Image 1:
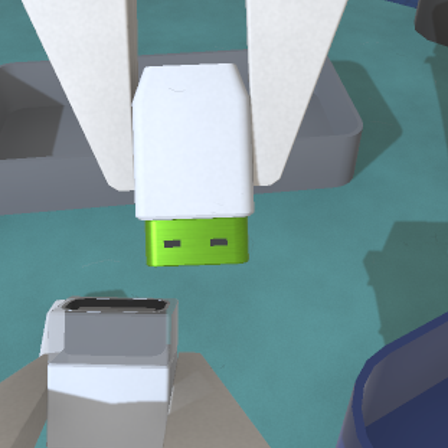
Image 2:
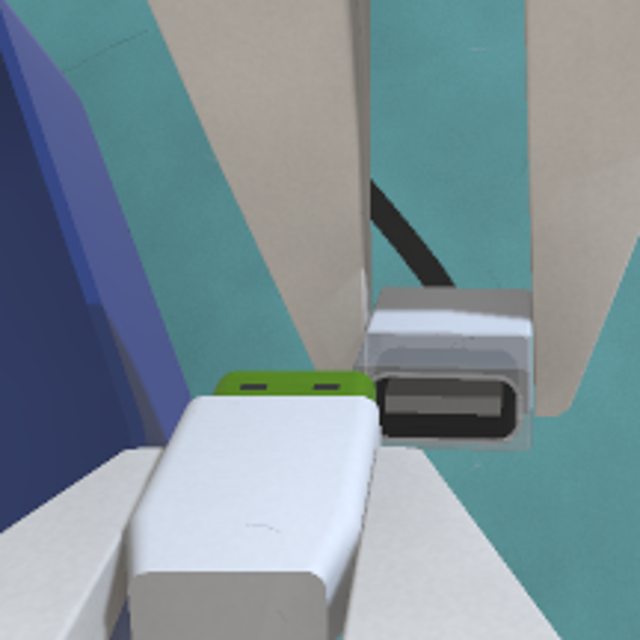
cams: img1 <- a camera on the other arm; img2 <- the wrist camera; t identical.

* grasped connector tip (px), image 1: (198, 262)
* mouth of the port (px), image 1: (116, 304)
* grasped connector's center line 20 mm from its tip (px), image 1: (194, 147)
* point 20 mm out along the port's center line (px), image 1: (118, 196)
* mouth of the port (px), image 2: (442, 408)
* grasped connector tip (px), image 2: (297, 400)
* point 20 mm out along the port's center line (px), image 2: (426, 506)
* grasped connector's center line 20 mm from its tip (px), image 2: (262, 512)
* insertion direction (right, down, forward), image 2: [0.03, -0.21, 0.98]
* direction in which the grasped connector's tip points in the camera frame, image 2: [-0.02, -0.24, 0.97]
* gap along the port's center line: 9 mm
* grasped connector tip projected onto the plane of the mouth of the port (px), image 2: (313, 362)
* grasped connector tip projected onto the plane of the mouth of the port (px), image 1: (197, 315)

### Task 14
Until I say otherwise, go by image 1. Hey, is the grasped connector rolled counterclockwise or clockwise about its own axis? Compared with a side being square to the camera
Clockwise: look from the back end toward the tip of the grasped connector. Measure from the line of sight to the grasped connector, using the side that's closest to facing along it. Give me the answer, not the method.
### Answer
clockwise

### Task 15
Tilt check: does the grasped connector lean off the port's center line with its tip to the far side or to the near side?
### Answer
near side

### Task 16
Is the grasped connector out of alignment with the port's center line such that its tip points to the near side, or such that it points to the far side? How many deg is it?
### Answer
2° to the near side

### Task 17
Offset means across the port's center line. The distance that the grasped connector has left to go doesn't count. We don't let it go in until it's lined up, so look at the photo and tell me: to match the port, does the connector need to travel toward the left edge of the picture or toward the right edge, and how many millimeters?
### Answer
Toward the left edge, 14 mm

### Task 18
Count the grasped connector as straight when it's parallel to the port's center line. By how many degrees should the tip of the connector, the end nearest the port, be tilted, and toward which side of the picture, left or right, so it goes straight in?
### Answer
3° to the left

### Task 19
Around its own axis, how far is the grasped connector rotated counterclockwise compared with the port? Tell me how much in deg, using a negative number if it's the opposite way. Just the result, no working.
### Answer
0

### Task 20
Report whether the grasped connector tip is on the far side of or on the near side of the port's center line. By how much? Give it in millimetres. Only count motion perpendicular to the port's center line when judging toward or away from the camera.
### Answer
8 mm to the near side

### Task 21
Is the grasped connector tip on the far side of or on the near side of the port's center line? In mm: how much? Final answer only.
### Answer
8 mm to the near side

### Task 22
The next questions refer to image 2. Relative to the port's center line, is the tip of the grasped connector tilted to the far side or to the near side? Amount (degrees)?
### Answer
1° to the near side

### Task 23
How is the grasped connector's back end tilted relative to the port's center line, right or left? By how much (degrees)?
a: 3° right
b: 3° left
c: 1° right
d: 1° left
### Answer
a
